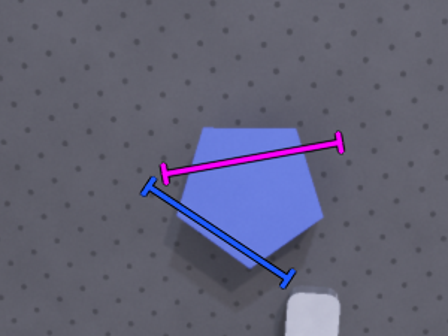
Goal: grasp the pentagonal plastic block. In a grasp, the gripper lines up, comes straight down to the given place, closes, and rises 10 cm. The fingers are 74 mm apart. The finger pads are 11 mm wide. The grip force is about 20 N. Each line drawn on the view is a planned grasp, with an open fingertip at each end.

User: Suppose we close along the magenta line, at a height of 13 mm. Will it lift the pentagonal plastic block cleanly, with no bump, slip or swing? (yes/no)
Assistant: yes
